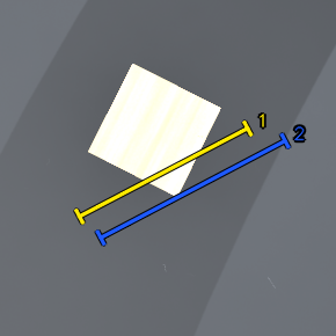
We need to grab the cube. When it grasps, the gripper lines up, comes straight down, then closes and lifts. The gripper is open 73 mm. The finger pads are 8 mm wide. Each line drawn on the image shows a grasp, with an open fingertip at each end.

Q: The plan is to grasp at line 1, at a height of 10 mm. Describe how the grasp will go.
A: It slips out as the fingers close.
